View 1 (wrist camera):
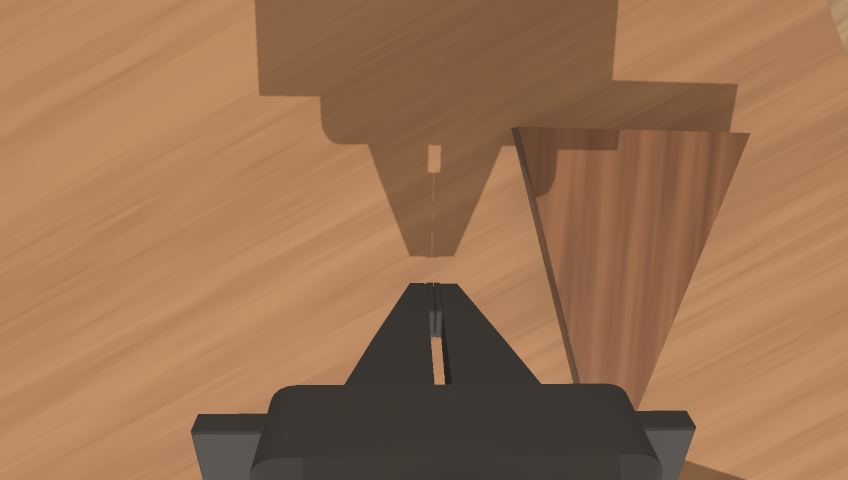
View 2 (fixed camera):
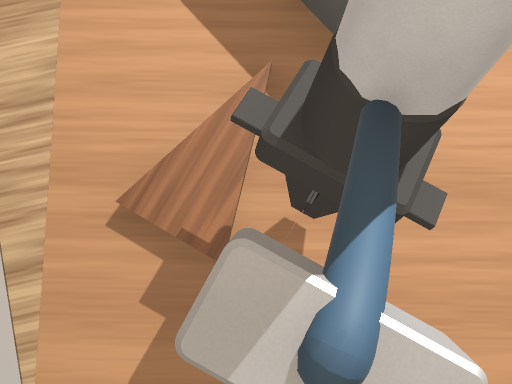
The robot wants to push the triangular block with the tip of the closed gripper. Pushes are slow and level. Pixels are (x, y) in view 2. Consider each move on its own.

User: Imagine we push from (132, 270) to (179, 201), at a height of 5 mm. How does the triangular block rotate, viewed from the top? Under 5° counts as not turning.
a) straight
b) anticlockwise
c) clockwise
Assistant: a

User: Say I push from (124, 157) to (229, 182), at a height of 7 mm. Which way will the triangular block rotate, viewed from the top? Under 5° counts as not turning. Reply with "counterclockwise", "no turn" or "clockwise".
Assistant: counterclockwise

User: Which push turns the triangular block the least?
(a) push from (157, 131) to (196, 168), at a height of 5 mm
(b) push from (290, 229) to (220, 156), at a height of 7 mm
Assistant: (a)

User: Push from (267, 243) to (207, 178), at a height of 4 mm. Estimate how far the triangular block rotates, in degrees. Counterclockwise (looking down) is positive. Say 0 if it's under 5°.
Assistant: -9

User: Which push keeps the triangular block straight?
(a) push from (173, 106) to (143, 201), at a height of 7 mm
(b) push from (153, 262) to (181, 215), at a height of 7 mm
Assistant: (b)

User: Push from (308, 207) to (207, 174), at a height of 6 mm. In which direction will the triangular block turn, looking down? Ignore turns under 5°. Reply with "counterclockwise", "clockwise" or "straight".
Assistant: straight

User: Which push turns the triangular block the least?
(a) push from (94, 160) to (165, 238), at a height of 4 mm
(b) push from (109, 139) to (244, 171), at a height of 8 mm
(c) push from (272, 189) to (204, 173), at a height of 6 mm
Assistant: (c)
